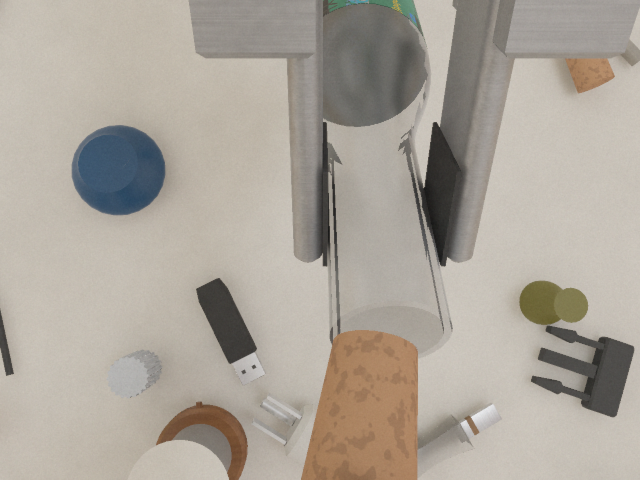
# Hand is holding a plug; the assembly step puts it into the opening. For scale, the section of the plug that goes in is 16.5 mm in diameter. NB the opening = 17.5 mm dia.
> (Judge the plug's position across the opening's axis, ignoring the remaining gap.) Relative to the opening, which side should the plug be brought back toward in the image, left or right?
Right
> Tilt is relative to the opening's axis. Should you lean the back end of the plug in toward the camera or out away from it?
toward
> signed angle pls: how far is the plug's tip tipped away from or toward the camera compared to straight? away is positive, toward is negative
-6°
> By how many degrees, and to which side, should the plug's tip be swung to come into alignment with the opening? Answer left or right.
11 degrees, left
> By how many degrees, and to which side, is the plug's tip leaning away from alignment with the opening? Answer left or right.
11 degrees, right
